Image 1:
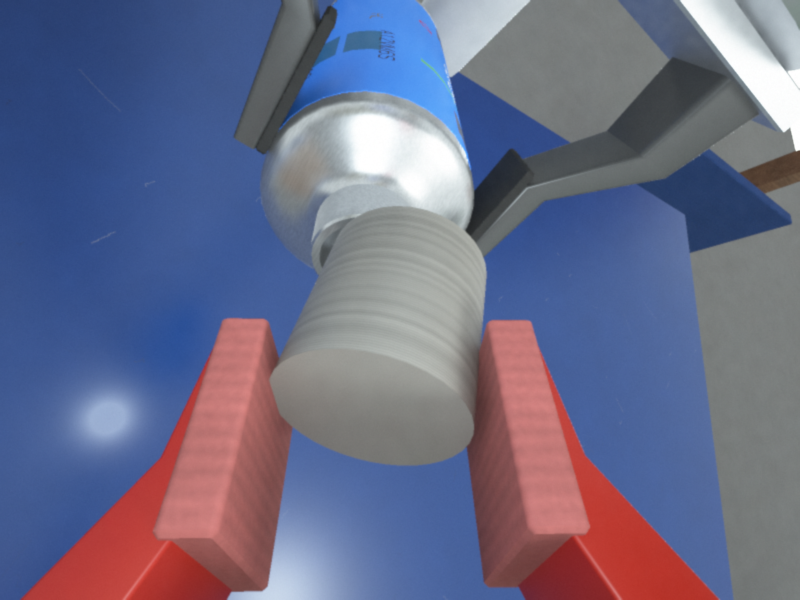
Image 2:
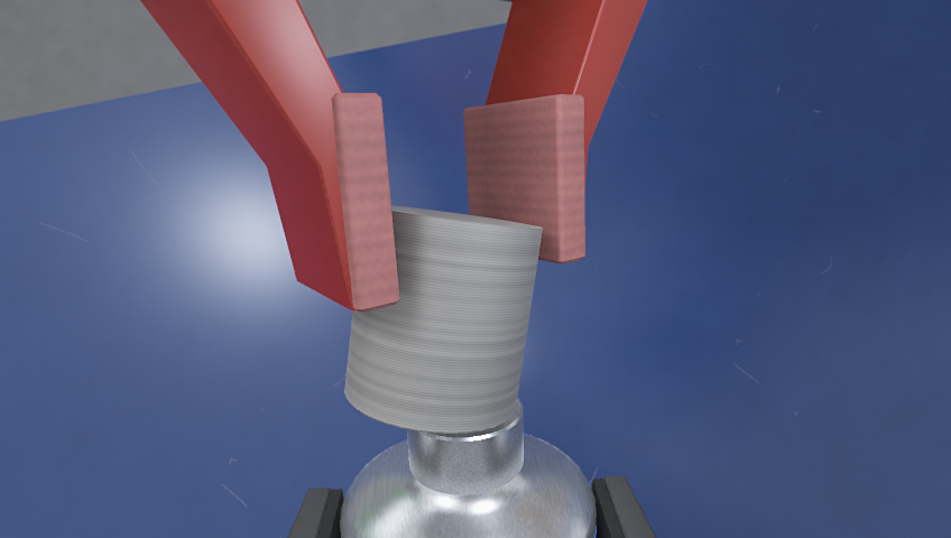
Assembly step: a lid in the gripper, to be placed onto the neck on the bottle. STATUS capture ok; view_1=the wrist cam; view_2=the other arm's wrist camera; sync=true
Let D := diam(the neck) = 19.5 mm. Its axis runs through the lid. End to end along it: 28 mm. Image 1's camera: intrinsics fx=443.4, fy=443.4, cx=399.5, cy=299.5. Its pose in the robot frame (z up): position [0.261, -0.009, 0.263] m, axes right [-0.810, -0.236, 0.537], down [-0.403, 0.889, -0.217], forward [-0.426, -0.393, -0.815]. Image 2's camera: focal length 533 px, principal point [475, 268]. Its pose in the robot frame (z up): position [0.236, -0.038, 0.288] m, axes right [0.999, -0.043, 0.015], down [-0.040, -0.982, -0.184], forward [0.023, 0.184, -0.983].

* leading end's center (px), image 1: [407, 271]
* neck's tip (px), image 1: [364, 260]
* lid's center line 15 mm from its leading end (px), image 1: [389, 339]
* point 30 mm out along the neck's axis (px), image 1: [353, 408]
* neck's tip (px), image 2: [464, 406]
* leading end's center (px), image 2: [431, 395]
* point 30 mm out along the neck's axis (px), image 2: [456, 228]
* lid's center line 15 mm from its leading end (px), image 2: [443, 299]
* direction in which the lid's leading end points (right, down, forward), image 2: [-0.13, 0.98, 0.13]
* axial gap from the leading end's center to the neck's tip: 5.6 mm
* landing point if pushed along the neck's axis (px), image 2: [433, 428]
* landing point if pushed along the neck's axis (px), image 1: [407, 250]
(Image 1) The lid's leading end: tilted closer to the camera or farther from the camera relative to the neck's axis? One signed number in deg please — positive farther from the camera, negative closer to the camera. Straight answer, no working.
0.3
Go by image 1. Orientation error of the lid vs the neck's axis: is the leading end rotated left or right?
right
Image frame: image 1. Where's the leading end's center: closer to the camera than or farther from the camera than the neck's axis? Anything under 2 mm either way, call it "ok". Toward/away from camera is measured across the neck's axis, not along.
closer
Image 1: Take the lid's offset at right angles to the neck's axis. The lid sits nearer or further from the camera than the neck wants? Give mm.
Nearer, 2.5 mm.
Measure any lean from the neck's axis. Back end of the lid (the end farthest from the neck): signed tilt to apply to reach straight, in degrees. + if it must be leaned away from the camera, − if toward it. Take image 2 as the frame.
-5.8°
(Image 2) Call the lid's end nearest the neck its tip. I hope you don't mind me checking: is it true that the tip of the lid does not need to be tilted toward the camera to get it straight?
Yes
